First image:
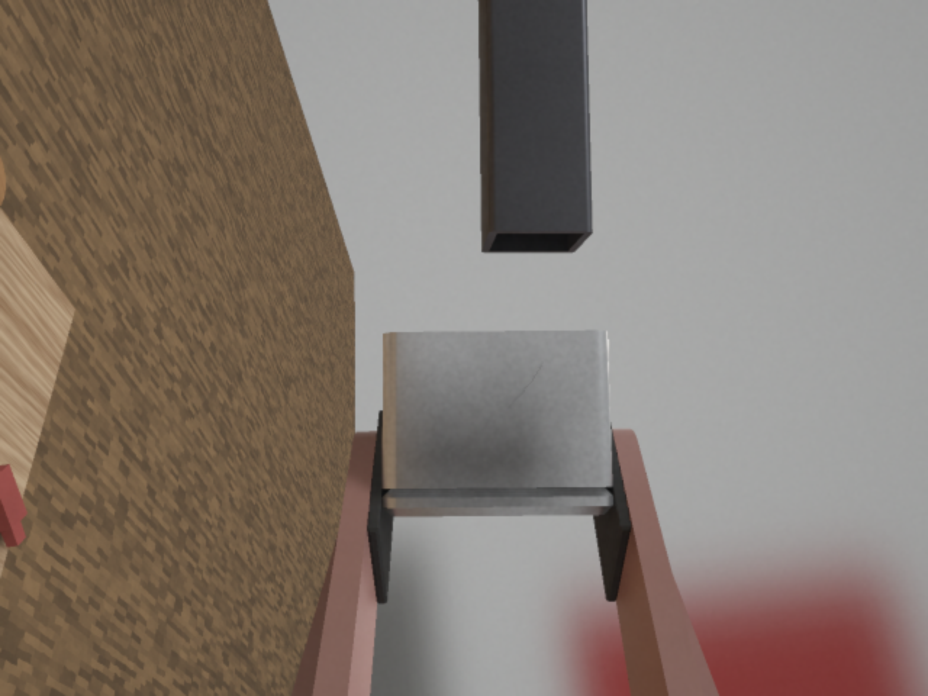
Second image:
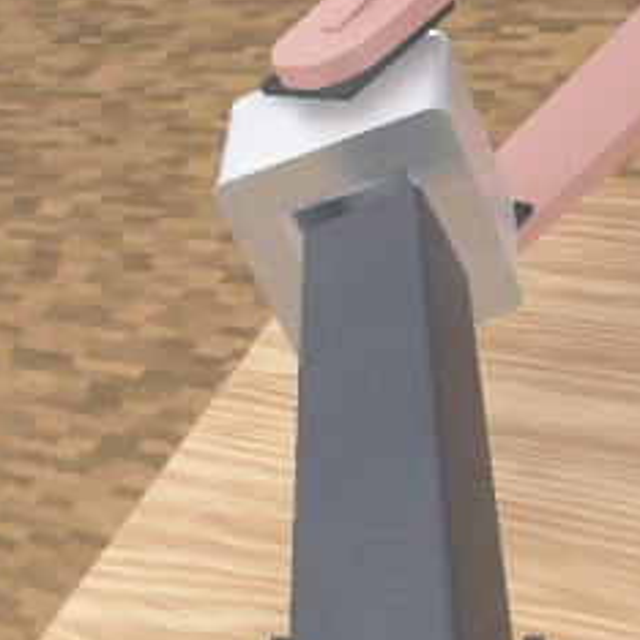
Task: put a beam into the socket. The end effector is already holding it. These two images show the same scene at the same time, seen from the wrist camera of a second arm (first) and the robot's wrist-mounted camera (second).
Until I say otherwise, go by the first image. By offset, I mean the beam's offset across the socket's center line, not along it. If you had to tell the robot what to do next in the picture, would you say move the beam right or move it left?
I'd say move it left.

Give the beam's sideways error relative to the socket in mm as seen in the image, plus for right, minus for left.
+7 mm

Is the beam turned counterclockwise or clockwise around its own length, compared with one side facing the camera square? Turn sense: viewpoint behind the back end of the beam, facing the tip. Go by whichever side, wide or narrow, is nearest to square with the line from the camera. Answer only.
counterclockwise

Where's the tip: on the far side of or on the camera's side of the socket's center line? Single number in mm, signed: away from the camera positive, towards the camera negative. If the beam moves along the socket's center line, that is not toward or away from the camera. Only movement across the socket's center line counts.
-4

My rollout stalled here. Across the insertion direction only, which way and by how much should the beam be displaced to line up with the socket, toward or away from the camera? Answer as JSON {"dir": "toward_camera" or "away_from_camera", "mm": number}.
{"dir": "away_from_camera", "mm": 4}

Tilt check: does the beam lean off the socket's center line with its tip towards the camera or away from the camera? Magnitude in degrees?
2.4 degrees away

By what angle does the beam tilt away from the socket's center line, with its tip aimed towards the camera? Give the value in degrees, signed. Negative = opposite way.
-2.4
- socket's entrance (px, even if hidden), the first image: (492, 346)
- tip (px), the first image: (534, 242)
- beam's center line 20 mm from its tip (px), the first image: (531, 114)
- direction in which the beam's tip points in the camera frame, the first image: [0.01, 1.00, -0.09]
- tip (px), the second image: (386, 259)
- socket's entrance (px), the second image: (371, 249)
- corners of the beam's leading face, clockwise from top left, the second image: (299, 233), (418, 181), (471, 284), (356, 331)
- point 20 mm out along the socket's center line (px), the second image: (367, 338)
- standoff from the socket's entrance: 15 mm
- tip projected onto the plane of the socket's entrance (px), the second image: (388, 195)
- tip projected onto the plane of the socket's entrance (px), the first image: (536, 341)

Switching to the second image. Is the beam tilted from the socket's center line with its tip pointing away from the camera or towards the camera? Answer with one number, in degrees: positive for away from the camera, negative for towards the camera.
0.9

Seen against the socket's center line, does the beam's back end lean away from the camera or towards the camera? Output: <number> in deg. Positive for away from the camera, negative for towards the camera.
-0.9

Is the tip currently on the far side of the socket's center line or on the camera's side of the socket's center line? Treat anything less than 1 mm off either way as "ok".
camera's side

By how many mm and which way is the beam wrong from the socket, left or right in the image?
2 mm right
